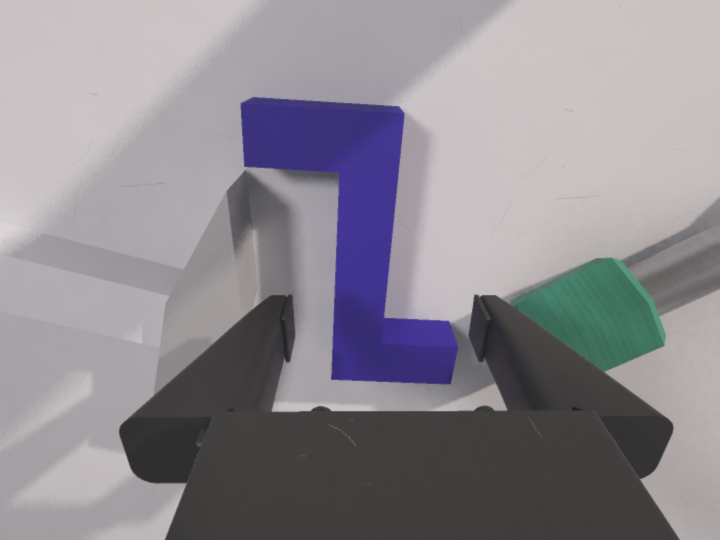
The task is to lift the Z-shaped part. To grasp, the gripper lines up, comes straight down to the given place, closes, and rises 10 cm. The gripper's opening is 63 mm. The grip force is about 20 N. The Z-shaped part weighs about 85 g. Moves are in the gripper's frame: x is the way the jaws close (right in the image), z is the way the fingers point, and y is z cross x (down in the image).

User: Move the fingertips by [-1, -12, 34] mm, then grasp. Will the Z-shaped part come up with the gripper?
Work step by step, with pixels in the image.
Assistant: Open fingertips: [299, 245] and [451, 246]
Their height above the table: 19 mm
Way in: clear.
The fingers overlap it by 3 mm from their tips.
Width at the pads: 23 mm
Once gripped, the pads press on it head-on.
Weight: about 85 g
Center of mass: [362, 255], 8 mm horizontally from the middle of where it's gripped
The pads can hold that.
Answer: Yes
